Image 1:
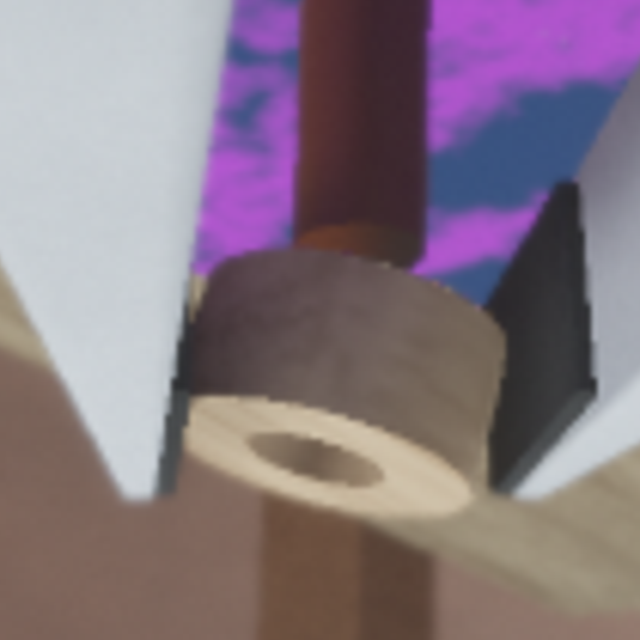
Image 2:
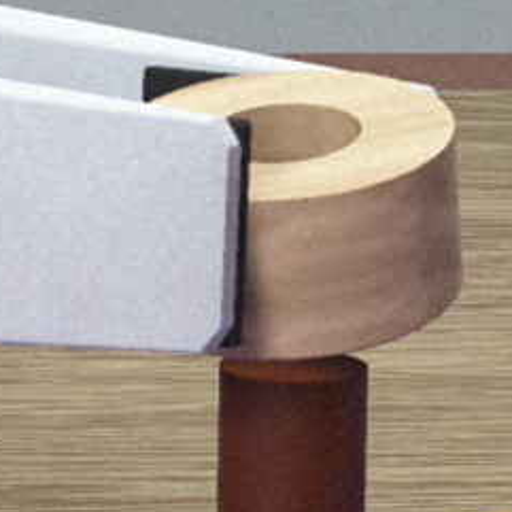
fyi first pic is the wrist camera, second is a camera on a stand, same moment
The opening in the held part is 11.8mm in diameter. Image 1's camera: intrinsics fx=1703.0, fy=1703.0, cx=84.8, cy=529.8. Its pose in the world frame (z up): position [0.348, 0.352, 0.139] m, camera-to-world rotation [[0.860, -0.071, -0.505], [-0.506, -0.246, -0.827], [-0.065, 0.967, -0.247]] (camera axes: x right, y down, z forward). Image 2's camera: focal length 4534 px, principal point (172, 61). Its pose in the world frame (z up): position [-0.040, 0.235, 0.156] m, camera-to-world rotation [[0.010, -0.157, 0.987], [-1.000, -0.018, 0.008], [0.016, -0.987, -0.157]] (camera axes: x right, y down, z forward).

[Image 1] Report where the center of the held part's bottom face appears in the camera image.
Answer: (355, 316)

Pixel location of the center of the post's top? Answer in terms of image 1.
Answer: (358, 252)

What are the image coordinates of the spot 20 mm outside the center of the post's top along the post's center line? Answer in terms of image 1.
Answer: (352, 480)

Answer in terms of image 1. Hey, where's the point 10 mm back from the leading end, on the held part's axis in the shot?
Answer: (324, 427)

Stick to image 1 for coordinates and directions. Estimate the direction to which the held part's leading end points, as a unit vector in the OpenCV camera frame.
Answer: [0.29, -0.93, 0.21]

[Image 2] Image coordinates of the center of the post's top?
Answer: (293, 364)

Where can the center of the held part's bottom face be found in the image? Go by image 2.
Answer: (293, 290)

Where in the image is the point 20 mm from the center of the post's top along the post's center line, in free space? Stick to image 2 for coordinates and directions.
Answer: (299, 105)

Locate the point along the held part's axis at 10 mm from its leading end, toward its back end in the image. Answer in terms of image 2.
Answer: (285, 168)

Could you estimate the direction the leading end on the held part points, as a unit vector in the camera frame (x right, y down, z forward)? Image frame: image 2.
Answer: [0.07, 0.93, 0.36]

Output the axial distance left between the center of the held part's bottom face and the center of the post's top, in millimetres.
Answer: 5.8

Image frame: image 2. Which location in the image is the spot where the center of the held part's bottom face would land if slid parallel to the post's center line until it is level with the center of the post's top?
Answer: (292, 365)

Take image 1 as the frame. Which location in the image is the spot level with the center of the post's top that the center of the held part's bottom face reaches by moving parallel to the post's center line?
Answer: (357, 251)

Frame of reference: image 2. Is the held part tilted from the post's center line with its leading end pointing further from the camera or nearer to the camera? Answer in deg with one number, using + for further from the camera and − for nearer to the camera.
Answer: 12

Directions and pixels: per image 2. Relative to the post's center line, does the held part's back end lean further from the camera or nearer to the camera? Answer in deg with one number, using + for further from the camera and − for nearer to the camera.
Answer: -12
